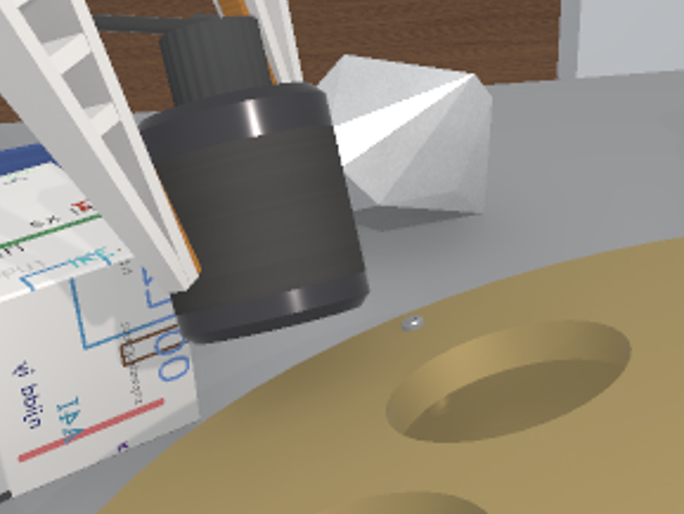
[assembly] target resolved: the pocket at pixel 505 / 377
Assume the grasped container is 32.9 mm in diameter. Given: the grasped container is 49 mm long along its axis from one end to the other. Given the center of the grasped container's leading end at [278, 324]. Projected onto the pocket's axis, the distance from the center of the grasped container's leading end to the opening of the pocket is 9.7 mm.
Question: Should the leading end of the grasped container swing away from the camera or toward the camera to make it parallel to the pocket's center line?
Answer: away
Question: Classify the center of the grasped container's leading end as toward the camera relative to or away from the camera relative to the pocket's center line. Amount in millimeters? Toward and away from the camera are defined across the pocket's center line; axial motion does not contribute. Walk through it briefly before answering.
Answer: Leading end at [278, 324], pocket at [505, 377]
Gap along the axis ≈ 9.7 mm
Pushed straight in, it lands at [297, 374]
Its miss has a component of 70.2 px away from the camera
Scale that way ≈ 2.35 px/mm
Offset = 70.2 / 2.35 = 29.9 mm
=> 29.9 mm away
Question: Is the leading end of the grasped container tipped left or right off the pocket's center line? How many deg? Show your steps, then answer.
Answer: Leading end at [278, 324]
30 mm back along its center line: [235, 145]
If it were straight, that would be at [214, 154]
The difference has a component of 19.9 px right
At about 6.18 px/mm, that's 19.9 / 6.18 = 3.2 mm
Its rear end leans asin(3.2 / 30) = 6° that way, so its leading end points left
=> 6 deg left
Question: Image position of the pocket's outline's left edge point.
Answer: [386, 418]
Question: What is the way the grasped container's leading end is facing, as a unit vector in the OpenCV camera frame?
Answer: [0.22, 0.96, 0.18]
